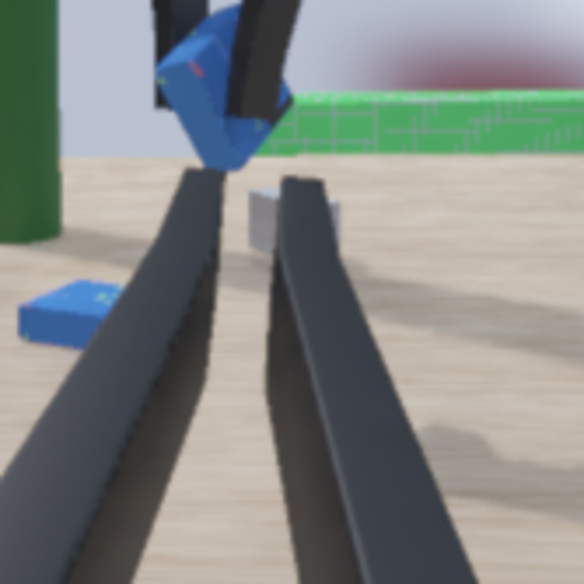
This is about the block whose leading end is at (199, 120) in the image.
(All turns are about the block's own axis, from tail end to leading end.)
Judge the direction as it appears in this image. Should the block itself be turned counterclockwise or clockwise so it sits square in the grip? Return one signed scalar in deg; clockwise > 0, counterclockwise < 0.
15
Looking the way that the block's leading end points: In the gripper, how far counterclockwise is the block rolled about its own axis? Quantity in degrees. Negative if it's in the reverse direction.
-15
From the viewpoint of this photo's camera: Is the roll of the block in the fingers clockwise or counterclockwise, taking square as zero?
counterclockwise
